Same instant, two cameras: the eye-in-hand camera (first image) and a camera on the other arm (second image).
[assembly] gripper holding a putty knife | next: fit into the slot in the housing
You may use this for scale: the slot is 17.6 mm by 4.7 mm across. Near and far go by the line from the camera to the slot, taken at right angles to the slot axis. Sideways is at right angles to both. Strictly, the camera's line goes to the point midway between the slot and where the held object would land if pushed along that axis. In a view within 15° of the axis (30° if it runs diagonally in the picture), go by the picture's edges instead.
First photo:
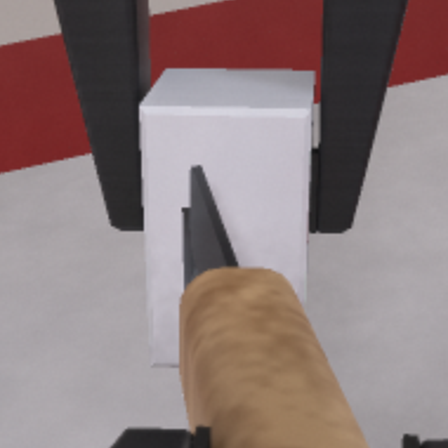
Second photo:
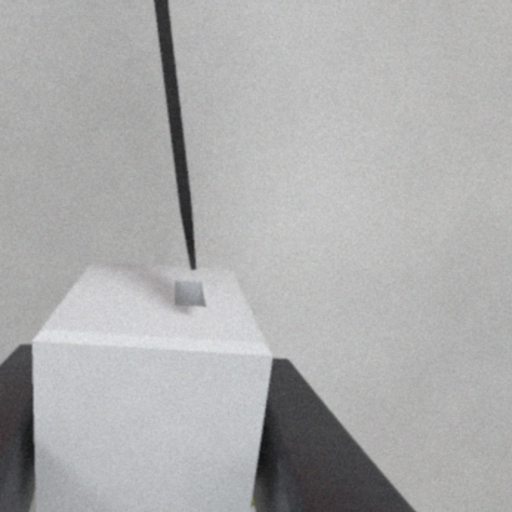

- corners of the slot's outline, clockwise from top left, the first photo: x=182, y=207, x=208, y=208, x=209, y=300, x=184, y=300
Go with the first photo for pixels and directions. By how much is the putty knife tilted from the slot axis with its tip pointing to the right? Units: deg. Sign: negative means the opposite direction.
-11
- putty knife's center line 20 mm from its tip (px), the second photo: x=174, y=108
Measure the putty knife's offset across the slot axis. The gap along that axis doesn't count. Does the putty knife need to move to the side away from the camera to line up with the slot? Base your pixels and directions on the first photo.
Yes
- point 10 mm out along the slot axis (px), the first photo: x=189, y=274
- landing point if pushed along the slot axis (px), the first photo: x=196, y=184
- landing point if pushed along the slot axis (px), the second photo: x=189, y=313
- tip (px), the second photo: x=193, y=264
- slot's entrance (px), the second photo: x=189, y=292
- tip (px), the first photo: x=192, y=195
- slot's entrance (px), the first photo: x=195, y=255
